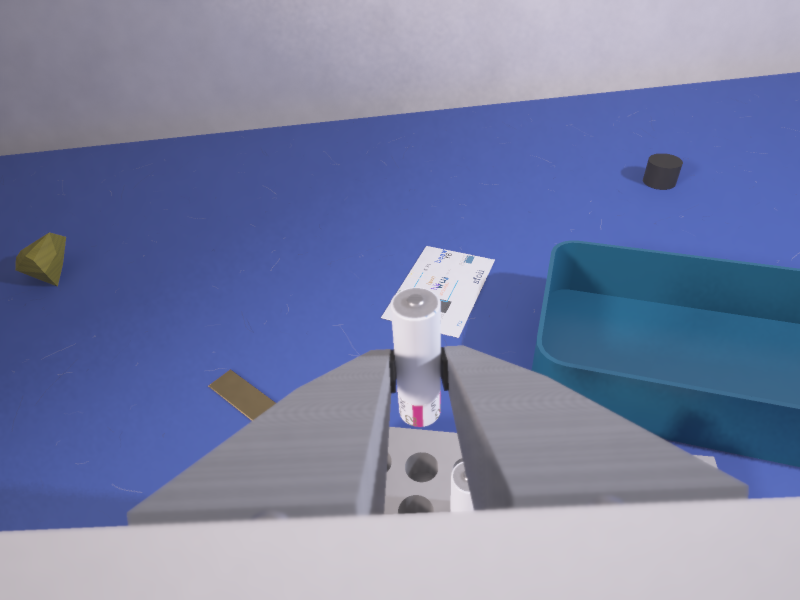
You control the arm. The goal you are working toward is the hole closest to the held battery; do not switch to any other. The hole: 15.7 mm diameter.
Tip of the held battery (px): [419, 410]
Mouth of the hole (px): [415, 511]
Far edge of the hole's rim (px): [415, 495]
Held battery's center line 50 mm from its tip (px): [415, 302]
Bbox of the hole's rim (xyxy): [397, 495, 433, 529]
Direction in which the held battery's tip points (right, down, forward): [0.05, 0.75, 0.66]
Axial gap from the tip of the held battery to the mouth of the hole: 7.25 cm
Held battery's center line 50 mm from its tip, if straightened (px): [415, 302]
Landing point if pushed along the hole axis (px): [424, 513]

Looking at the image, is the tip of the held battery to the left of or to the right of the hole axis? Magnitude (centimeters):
Right, 0.35 cm

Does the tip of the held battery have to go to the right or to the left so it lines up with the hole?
Left

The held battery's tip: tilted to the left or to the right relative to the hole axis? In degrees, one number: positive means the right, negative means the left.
0

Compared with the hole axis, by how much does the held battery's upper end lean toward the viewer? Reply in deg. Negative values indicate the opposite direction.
0
